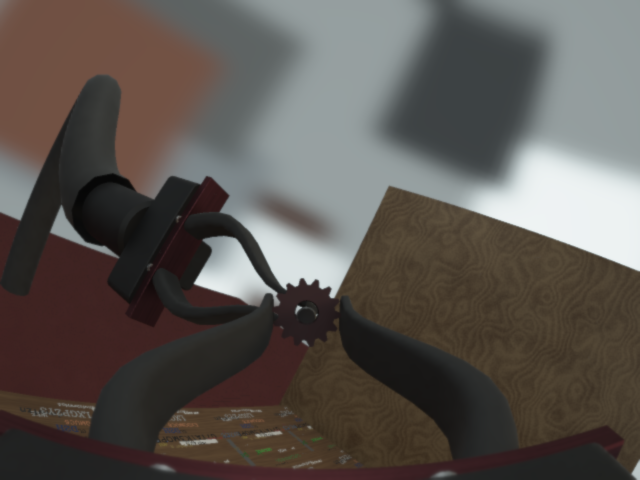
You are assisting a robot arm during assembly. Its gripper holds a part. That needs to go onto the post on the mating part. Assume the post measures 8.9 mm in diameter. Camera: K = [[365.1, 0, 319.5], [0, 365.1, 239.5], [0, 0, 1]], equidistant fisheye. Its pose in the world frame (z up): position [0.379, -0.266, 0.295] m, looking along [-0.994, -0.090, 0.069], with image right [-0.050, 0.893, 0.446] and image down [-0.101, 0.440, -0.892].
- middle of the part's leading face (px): (306, 312)
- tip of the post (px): (306, 316)
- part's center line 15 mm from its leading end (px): (306, 312)
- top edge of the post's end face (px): (306, 308)
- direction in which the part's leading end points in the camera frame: [-0.04, 0.19, 0.98]
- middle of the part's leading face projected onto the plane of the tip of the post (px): (306, 312)
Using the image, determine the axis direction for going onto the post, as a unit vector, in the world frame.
[-0.98, 0.00, -0.19]
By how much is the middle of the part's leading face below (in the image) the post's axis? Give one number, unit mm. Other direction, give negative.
-1.8
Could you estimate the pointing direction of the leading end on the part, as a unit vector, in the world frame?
[-0.99, -0.04, -0.12]
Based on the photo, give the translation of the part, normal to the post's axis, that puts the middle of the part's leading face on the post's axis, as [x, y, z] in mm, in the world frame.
[0.3, 0.7, -1.6]
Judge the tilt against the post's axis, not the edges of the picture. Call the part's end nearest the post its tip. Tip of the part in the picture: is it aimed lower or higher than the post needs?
higher
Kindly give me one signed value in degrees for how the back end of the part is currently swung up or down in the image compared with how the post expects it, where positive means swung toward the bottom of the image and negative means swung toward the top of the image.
+4.9°
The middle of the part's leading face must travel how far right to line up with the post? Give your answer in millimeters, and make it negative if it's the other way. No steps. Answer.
-0.1
